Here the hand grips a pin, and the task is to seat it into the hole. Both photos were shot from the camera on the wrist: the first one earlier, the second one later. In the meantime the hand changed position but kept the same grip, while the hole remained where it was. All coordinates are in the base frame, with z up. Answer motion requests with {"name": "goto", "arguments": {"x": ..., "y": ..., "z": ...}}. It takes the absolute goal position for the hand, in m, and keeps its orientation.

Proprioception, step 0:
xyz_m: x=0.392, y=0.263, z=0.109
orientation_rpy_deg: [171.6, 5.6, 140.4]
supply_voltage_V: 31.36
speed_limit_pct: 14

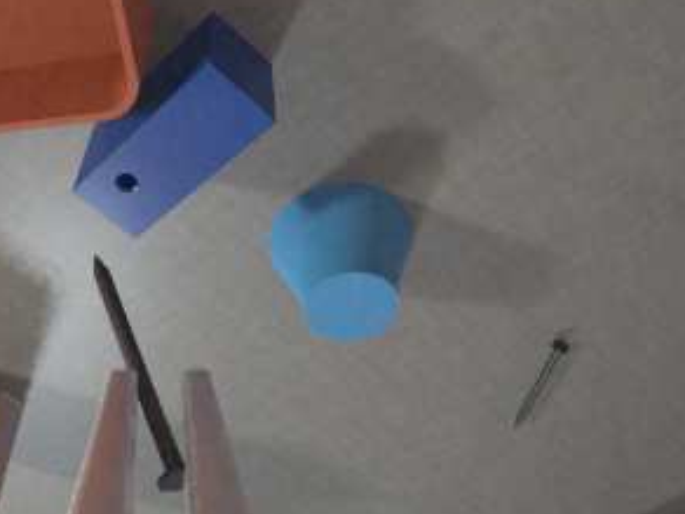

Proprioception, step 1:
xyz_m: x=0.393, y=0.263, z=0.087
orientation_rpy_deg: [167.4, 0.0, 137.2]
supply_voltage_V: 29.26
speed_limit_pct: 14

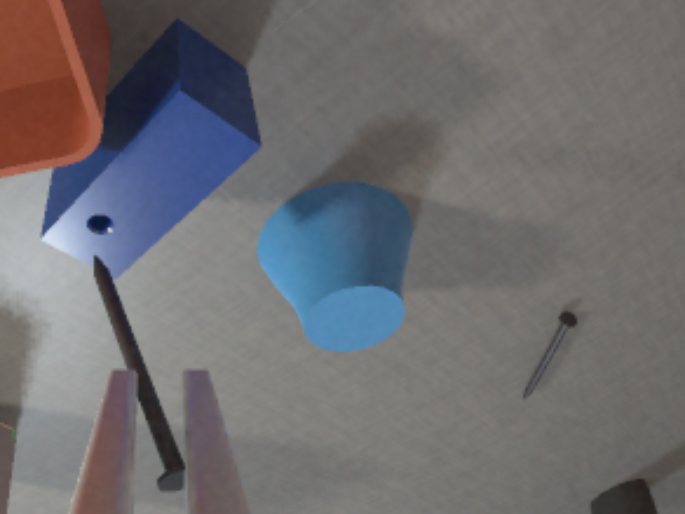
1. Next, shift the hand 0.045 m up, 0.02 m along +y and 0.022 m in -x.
{"name": "goto", "arguments": {"x": 0.371, "y": 0.283, "z": 0.132}}
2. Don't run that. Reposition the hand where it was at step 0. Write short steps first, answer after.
Now at x=0.393, y=0.263, z=0.087
Move by x=-0.001, y=0.000, z=0.022
x: 0.393 - 0.001 = 0.392
y: 0.263 + 0.000 = 0.263
z: 0.087 + 0.022 = 0.109
Final answer: {"name": "goto", "arguments": {"x": 0.392, "y": 0.263, "z": 0.109}}
